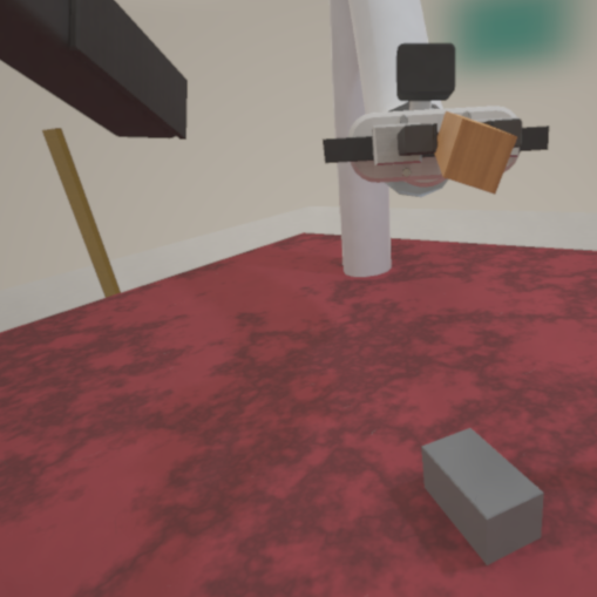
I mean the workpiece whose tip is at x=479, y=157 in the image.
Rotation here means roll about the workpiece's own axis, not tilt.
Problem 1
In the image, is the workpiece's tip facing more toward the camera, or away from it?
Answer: toward
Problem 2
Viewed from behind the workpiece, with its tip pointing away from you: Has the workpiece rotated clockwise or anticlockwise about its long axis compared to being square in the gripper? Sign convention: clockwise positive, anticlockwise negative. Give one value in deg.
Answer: -20
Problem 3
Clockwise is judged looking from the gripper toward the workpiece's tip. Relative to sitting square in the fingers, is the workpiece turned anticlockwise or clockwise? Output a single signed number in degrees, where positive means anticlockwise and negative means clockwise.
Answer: 20
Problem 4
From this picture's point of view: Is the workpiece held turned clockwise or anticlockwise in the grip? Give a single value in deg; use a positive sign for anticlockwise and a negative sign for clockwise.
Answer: -20
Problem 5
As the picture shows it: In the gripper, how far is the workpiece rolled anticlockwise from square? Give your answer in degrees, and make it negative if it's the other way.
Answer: -20
